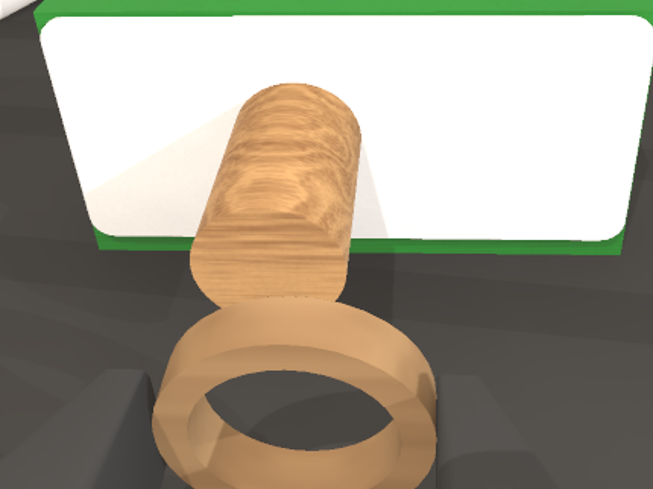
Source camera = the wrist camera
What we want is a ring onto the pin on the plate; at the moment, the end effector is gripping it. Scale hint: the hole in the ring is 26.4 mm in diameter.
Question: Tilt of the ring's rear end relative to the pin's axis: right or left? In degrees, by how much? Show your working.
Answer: Leading end at (302, 389)
10 mm back along its center line: (291, 461)
If it were straight, that would be at (291, 461)
The difference has a component of 0.0 px right
At about 8.35 px/mm, that's 0.0 / 8.35 = 0.0 mm
Its rear end leans asin(0.0 / 10) = 0° that way
Final answer: 0°

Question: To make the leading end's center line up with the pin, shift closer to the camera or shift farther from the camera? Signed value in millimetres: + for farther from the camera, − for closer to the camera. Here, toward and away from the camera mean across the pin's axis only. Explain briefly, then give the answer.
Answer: Leading end at (302, 389), pin at (268, 268)
Gap along the axis ≈ 19.5 mm
Pushed straight on, it lands at (318, 278)
Its miss has a component of 1.6 px farther from the camera
Scale that way ≈ 4.76 px/mm
Offset = 1.6 / 4.76 = 0.3 mm
Final answer: -0.3

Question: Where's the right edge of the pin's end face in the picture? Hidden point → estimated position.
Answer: (345, 281)

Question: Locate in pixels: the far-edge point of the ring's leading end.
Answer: (285, 466)

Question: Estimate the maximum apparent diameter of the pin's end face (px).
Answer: 157 px

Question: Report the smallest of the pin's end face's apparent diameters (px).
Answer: 112 px

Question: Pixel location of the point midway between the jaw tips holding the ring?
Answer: (296, 414)

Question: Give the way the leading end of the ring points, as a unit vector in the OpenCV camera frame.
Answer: [0.04, -0.51, 0.86]

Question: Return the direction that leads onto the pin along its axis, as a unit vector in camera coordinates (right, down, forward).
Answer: [0.04, -0.51, 0.86]
